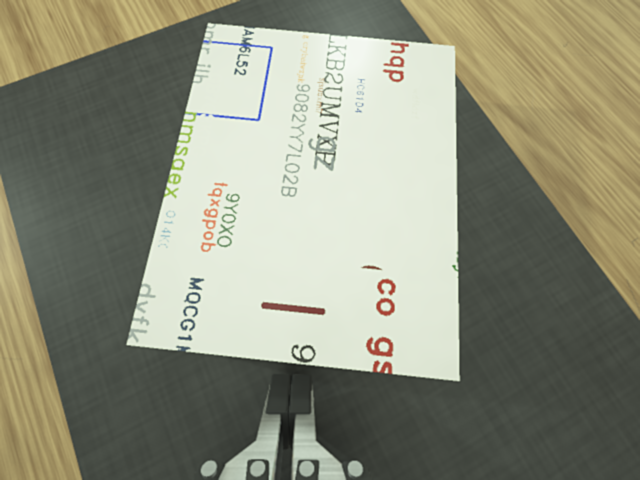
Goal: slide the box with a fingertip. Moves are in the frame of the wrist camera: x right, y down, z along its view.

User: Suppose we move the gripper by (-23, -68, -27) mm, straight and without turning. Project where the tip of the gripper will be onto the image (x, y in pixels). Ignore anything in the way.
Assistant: (220, 234)

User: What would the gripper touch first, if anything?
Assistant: The box
